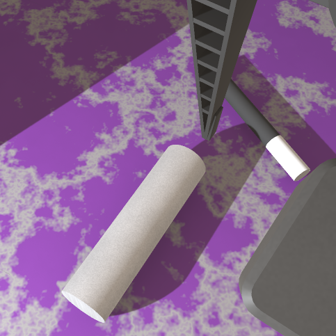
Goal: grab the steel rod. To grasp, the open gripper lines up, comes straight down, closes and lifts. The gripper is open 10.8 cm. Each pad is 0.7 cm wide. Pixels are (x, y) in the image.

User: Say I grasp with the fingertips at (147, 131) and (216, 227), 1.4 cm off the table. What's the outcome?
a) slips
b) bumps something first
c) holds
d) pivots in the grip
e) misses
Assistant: d
